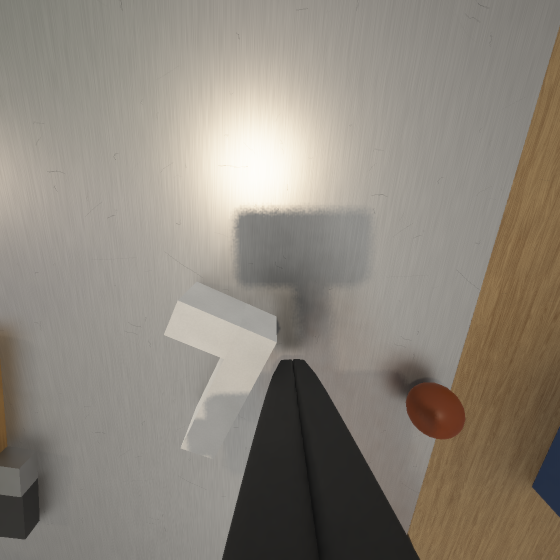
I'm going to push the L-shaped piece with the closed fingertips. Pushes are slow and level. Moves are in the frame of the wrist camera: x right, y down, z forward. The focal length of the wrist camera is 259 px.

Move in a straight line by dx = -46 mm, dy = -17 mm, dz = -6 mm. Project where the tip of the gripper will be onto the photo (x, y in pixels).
(212, 336)

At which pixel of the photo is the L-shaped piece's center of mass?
(224, 363)

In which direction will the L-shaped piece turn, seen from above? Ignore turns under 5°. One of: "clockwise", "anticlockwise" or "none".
anticlockwise
